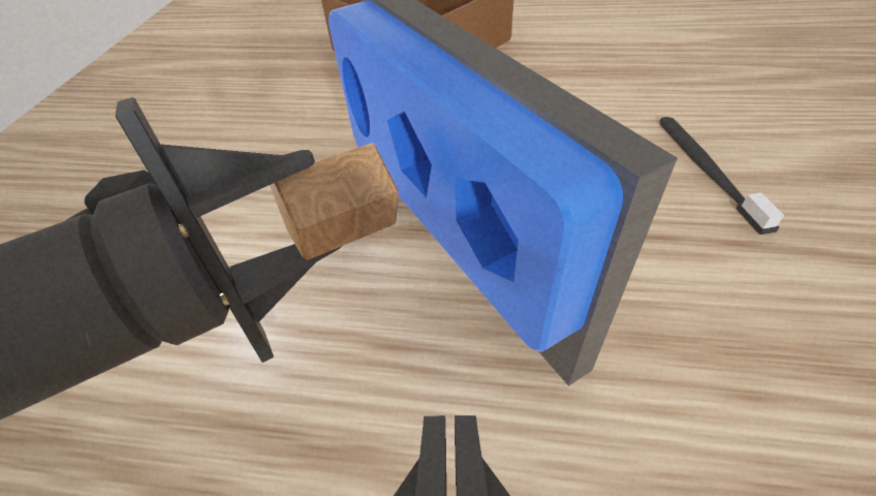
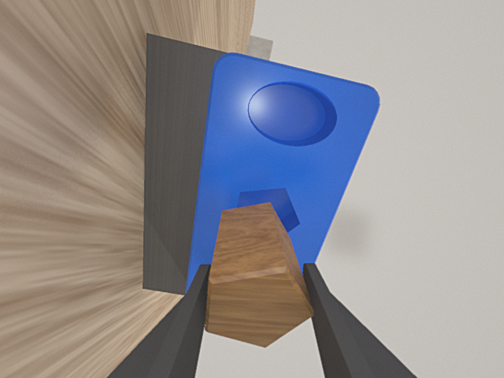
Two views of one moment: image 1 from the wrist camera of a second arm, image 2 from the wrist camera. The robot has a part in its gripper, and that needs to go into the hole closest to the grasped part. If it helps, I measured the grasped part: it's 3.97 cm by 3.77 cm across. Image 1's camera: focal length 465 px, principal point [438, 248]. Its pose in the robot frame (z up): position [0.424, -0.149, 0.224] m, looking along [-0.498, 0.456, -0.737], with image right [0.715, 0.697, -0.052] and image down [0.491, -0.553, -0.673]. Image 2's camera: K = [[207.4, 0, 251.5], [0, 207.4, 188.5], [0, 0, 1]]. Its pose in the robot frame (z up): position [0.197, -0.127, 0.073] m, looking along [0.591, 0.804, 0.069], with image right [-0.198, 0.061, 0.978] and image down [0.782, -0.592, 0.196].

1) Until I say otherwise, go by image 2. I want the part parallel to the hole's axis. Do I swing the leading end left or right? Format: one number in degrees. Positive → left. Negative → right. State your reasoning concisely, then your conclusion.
Leading end at [251, 232]
30 mm back along its center line: [254, 275]
If it were straight, that would be at [251, 274]
The difference has a component of 3.4 px right
At about 2.46 px/mm, that's 3.4 / 2.46 = 1.4 mm
Its rear end leans asin(1.4 / 30) = 3° that way, so its leading end points left
So: -3
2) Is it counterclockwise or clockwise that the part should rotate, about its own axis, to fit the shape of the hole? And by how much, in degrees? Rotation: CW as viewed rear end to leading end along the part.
Clockwise, 4 degrees
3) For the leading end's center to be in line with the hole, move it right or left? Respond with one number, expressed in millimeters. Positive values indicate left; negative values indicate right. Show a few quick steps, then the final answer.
Leading end at [251, 232], hole at [265, 217]
Gap along the axis ≈ 16.7 mm
Pushed straight in, it lands at [252, 216]
Its miss has a component of 13.0 px left
Scale that way ≈ 1.63 px/mm
Offset = 13.0 / 1.63 = 8.0 mm
So: -8.0
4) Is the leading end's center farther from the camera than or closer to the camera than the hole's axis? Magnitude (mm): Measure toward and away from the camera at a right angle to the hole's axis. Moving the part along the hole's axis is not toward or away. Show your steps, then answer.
Image 2: leading end at [251, 232], hole at [265, 217]
Image 1: leading end at [381, 181], hole at [409, 153]
Let g be the gap along the axis, d the offset away from image 2's camera, and s the offset to the right in image 2
s ≈ -8.0 mm
In image 2 it looks 7.6 mm out along the axis: 0.5 g + 0.86 d + 0.05 s = 7.6
In image 1 it looks 17.0 mm out along the axis: 0.94 g - 0.31 d - 0.14 s = 17.0
Solving: g = 16.7 mm, d = -0.4 mm
So: Closer, 0.4 mm
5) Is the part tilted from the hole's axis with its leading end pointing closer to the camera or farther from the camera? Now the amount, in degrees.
Closer, 1 degree
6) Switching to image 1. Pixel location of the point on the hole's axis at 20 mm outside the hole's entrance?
[371, 169]
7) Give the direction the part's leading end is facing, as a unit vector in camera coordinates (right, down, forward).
[0.85, -0.38, 0.35]
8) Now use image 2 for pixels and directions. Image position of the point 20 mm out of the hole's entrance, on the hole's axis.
[267, 236]
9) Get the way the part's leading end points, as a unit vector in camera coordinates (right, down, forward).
[-0.04, -0.39, 0.92]
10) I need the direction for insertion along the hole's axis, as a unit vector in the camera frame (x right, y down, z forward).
[0.01, -0.38, 0.93]
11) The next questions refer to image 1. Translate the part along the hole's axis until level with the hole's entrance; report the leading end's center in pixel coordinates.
[412, 168]
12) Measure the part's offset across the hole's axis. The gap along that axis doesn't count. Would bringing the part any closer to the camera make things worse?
No
